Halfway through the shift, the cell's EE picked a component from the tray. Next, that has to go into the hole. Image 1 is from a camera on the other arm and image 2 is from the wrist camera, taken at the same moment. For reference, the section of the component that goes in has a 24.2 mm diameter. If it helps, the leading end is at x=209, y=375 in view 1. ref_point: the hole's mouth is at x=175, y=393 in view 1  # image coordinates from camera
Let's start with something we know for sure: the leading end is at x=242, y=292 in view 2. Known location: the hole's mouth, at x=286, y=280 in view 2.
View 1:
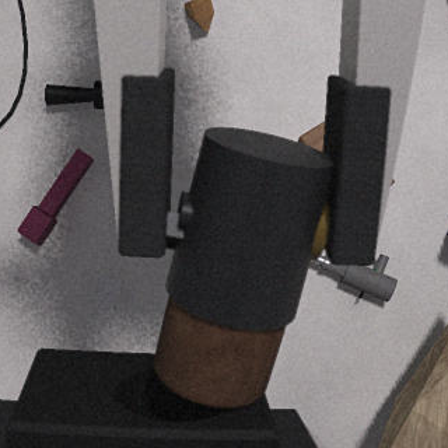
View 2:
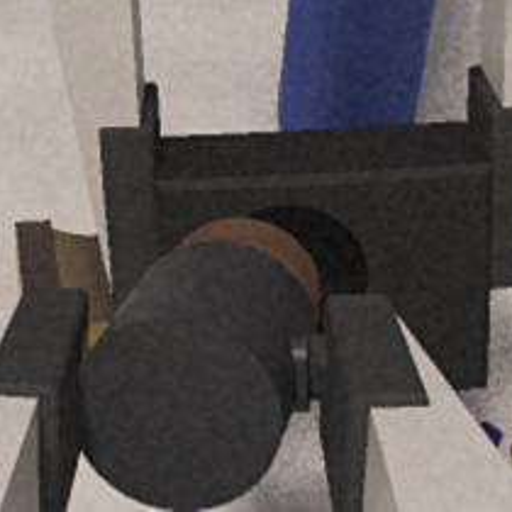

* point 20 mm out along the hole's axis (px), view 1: x=179, y=303
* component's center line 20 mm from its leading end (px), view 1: x=233, y=290
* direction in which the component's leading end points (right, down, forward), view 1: [-0.20, 0.95, 0.23]
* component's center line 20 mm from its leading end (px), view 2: x=219, y=335
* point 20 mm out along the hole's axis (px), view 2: x=293, y=335
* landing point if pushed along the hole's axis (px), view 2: x=242, y=280
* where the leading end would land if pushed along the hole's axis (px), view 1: x=208, y=394
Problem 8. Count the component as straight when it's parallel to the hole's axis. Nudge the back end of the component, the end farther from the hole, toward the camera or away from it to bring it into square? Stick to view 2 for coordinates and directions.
Away from it
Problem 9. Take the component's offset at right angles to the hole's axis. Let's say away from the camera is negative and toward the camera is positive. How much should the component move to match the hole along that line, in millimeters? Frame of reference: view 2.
-0.6 mm
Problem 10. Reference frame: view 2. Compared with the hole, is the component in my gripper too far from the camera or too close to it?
It's too close to the camera.
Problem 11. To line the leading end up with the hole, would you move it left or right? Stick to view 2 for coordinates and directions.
right
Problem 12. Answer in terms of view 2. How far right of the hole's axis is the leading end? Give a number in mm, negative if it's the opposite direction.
-6.9
